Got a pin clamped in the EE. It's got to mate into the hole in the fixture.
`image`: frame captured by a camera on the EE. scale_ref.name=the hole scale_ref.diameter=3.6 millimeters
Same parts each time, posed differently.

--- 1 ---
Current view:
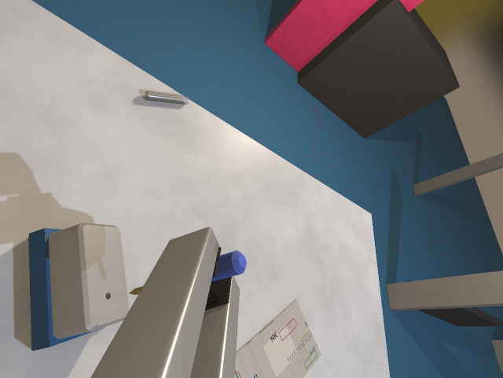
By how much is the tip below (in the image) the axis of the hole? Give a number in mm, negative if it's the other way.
1.4
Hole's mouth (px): (108, 295)
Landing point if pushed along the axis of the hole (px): (105, 299)
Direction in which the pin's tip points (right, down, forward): [-0.82, 0.35, 0.45]
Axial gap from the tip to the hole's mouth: 15.0 mm

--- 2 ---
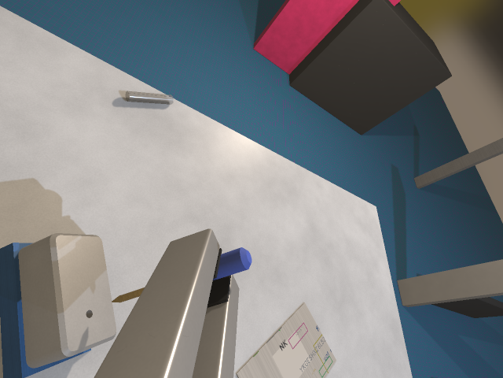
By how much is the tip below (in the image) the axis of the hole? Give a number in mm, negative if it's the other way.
-1.8
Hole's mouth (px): (89, 314)
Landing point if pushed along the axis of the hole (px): (93, 308)
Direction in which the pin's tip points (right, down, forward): [-0.91, 0.35, 0.23]
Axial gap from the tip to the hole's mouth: 10.8 mm

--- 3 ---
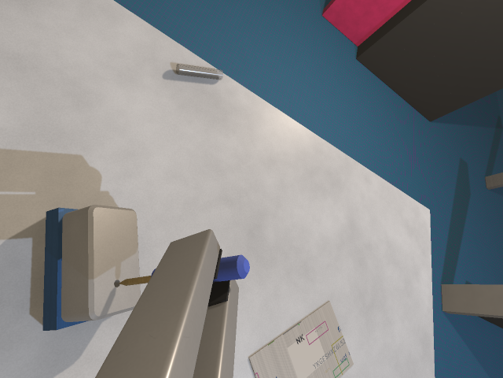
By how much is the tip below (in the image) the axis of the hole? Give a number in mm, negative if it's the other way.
0.0
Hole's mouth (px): (117, 283)
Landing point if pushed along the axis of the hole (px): (117, 283)
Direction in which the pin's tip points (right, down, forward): [-0.90, 0.23, 0.38]
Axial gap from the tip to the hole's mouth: 1.6 mm

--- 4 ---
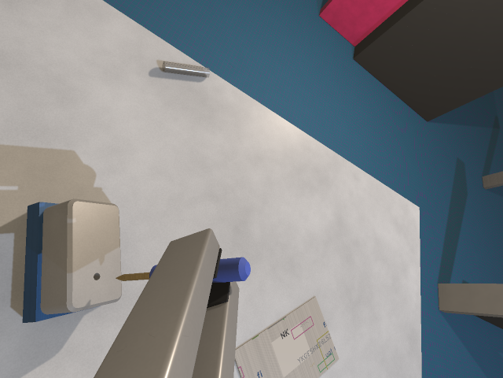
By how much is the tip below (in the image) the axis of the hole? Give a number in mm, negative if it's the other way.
2.2
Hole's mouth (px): (96, 276)
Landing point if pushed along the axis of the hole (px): (99, 280)
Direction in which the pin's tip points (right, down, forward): [-0.92, 0.17, 0.36]
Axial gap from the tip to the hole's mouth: 12.0 mm

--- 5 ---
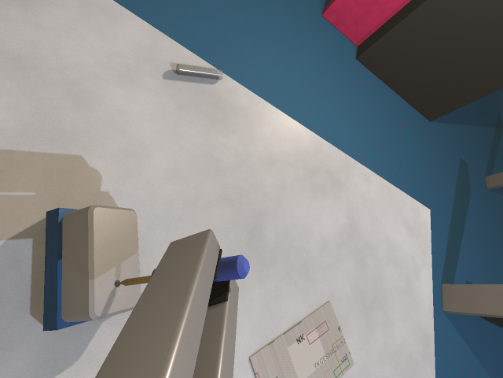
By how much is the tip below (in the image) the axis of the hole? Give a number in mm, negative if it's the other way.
0.0
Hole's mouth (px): (117, 283)
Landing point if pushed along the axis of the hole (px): (117, 283)
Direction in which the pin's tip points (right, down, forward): [-0.90, 0.23, 0.38]
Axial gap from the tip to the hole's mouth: 1.5 mm

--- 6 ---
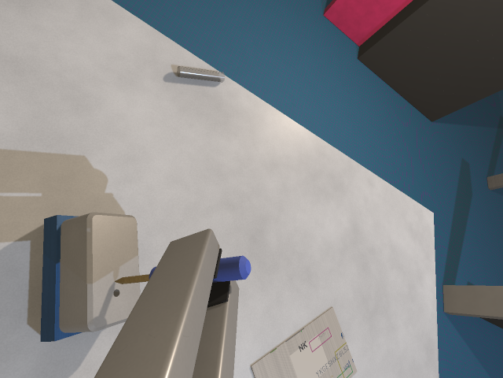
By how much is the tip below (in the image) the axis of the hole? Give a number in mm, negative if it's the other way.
-5.5
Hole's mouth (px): (116, 293)
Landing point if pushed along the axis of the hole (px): (114, 281)
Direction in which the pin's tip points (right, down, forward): [-0.92, 0.19, 0.34]
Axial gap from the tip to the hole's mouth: 0.2 mm

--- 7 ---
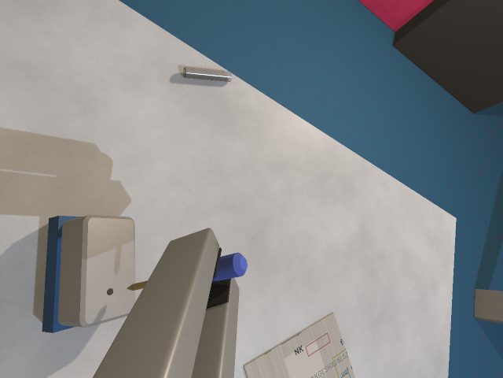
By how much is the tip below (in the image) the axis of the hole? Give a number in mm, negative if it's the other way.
-1.5
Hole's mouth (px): (110, 291)
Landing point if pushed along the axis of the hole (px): (114, 288)
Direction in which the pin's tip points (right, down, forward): [-0.85, 0.30, 0.44]
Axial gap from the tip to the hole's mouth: 10.3 mm

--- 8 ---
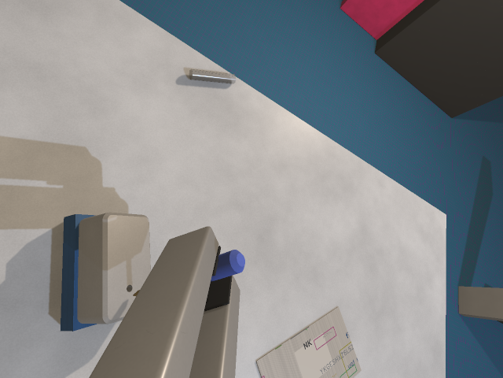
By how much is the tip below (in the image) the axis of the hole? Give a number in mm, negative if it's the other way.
3.6
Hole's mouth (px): (129, 288)
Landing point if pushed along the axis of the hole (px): (129, 295)
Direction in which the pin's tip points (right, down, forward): [-0.80, 0.38, 0.47]
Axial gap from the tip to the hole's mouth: 2.5 mm
